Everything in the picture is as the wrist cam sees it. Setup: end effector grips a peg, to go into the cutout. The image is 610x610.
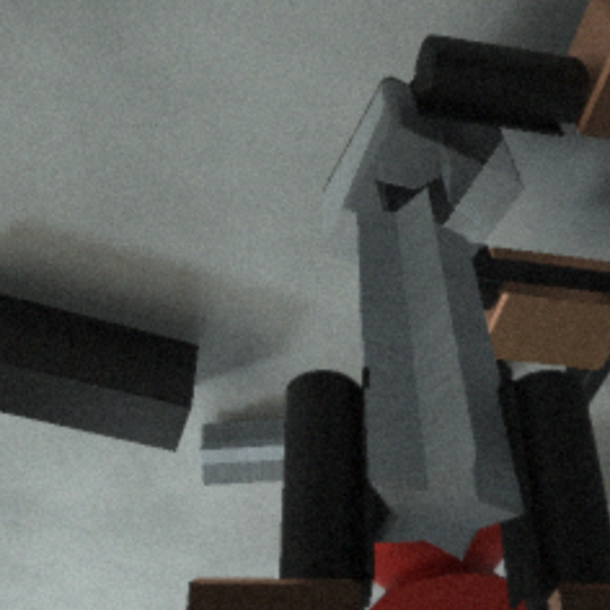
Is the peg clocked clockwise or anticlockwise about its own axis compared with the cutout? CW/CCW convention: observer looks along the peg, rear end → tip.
Anticlockwise
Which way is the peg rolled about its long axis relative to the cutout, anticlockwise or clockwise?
Anticlockwise
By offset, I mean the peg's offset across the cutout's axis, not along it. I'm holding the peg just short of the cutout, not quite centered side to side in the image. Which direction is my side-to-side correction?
Rightward.
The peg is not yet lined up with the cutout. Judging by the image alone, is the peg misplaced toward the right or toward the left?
Toward the left
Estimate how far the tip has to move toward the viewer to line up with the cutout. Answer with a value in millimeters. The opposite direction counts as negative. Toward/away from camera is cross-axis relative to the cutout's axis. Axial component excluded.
-4.2
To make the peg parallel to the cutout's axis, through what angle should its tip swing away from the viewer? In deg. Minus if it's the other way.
-1
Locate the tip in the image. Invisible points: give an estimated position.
(405, 237)
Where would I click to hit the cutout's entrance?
(420, 219)
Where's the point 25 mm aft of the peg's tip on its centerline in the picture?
(414, 310)
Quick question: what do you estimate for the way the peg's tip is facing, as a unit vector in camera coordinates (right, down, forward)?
[0.05, -0.69, 0.72]
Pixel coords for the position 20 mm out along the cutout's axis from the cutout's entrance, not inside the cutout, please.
(430, 271)
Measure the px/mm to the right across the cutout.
4.6
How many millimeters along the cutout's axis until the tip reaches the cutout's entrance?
12.1 mm
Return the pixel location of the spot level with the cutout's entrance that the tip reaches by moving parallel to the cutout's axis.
(400, 207)
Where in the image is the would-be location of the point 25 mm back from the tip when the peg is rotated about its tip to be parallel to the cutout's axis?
(417, 311)
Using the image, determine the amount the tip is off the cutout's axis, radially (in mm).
5.6
